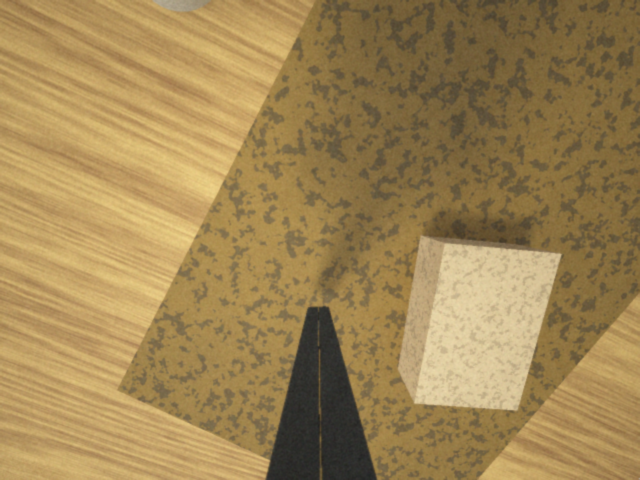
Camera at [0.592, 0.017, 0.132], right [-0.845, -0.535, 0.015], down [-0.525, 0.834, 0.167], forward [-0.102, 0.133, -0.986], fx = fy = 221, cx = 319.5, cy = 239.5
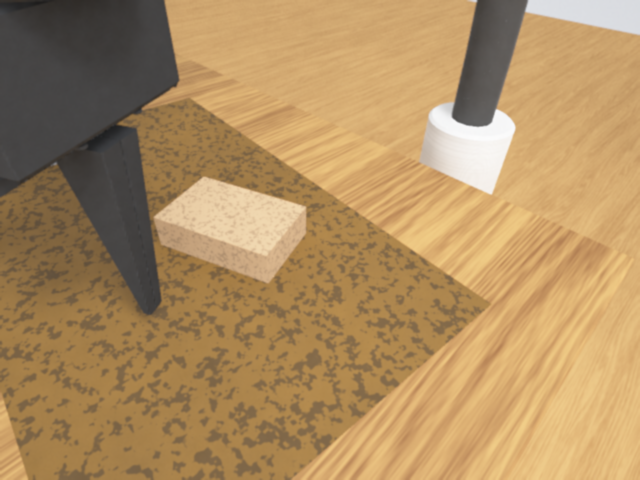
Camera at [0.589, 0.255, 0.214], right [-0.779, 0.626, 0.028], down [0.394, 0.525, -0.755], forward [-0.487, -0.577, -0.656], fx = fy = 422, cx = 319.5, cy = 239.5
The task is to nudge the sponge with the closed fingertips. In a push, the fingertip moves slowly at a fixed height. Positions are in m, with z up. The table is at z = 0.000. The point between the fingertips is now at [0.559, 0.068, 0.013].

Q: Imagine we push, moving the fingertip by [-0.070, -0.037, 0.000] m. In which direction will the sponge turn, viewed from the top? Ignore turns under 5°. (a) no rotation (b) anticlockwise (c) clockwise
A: a

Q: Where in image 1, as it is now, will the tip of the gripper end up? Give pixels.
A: [453, 318]

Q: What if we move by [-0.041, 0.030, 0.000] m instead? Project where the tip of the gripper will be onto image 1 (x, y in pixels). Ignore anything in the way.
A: [348, 381]

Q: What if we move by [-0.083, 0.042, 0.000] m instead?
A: [393, 425]

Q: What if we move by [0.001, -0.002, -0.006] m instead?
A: [318, 301]
